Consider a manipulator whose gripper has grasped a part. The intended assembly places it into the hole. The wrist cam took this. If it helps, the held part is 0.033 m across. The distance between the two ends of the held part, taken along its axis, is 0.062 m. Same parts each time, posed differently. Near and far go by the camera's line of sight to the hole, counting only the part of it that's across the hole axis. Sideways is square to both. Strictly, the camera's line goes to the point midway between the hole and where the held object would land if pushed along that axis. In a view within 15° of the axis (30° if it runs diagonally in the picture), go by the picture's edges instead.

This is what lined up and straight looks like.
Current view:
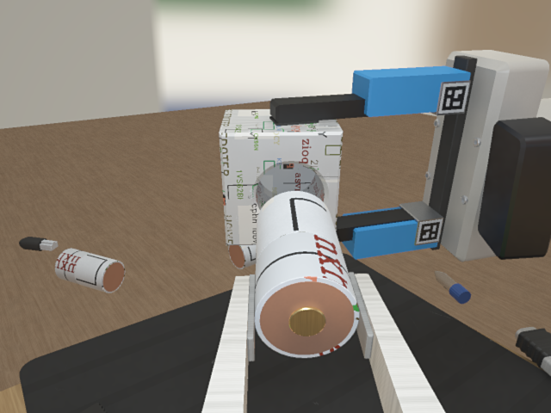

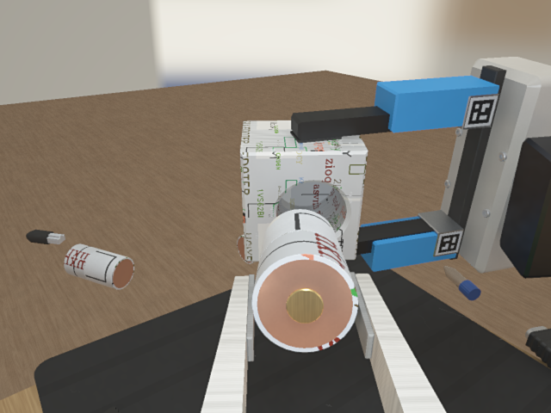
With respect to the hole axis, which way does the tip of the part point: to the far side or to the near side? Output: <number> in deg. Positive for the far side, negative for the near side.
17.8
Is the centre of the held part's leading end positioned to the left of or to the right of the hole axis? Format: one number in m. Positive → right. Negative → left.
-0.0077
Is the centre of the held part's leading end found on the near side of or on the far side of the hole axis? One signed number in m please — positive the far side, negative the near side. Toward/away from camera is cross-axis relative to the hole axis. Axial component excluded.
0.0017
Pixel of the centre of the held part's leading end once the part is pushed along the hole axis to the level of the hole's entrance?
[296, 220]

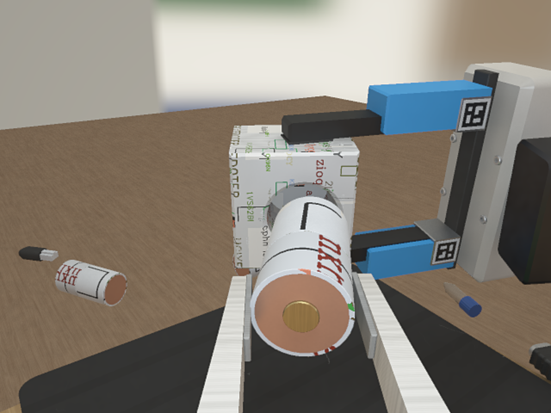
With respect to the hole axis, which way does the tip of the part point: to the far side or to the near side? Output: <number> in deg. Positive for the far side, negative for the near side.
6.1
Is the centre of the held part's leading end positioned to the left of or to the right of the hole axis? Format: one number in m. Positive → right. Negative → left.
0.0023
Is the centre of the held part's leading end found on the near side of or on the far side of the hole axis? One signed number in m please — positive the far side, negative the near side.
-0.0012
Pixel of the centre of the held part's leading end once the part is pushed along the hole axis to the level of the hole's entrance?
[307, 216]

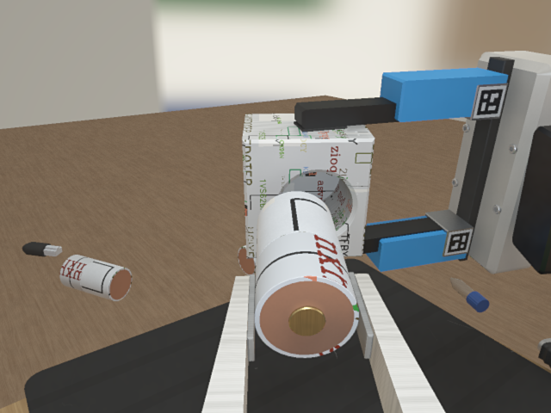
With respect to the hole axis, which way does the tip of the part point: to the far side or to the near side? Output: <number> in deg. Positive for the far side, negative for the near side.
0.4
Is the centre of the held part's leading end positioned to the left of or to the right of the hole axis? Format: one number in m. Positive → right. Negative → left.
-0.0111
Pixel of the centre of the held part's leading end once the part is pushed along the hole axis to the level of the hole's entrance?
[292, 211]

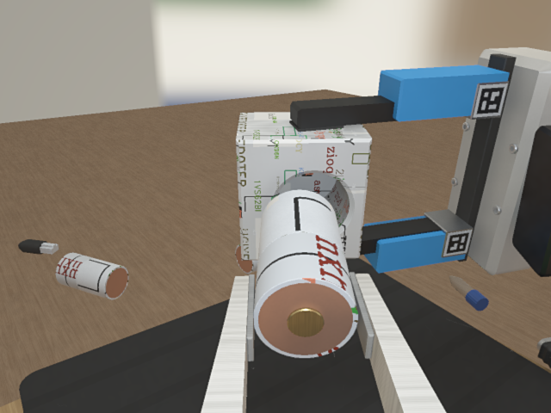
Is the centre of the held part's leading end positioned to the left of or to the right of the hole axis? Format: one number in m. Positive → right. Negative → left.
-0.0072
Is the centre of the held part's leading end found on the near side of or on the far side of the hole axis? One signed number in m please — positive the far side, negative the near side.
0.0006
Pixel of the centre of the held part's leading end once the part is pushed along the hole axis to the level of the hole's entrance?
[297, 213]

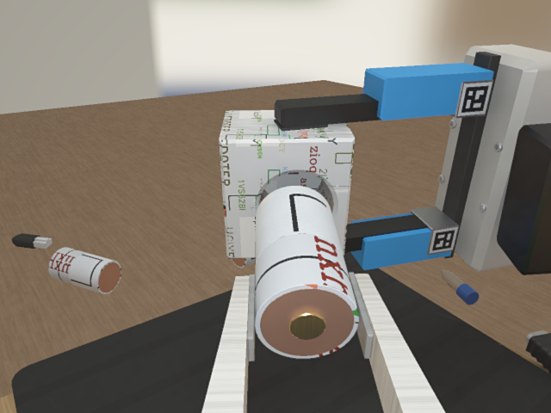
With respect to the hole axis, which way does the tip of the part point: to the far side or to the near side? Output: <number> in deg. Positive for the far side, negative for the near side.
-2.7
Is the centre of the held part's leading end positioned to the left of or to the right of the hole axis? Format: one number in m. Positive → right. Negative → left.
-0.0020
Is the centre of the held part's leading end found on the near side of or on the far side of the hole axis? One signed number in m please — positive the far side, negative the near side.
-0.0010
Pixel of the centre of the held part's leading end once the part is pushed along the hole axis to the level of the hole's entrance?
[292, 206]

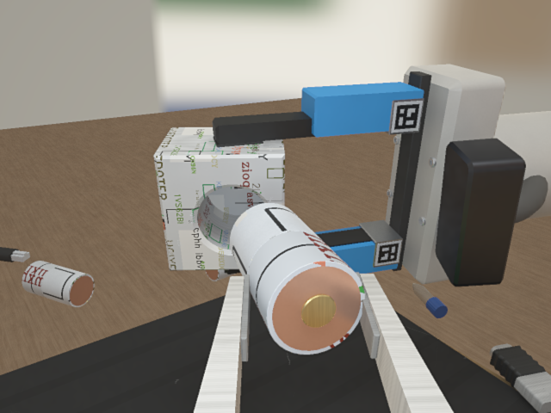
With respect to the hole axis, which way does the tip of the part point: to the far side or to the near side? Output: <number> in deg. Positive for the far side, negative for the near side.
9.7
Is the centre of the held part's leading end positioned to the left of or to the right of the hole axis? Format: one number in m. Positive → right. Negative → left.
0.0154
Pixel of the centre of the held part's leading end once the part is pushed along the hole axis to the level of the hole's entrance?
[266, 221]

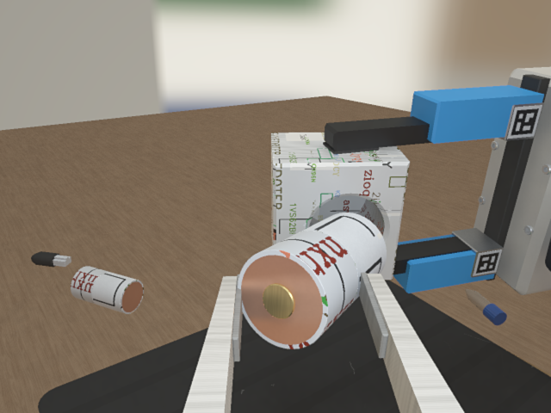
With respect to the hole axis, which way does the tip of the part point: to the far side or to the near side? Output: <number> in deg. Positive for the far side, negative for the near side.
25.5
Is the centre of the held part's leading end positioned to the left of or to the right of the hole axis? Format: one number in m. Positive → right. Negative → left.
-0.0016
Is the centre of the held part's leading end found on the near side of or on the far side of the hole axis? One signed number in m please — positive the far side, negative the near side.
0.0030
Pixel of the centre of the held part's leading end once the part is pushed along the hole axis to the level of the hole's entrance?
[345, 238]
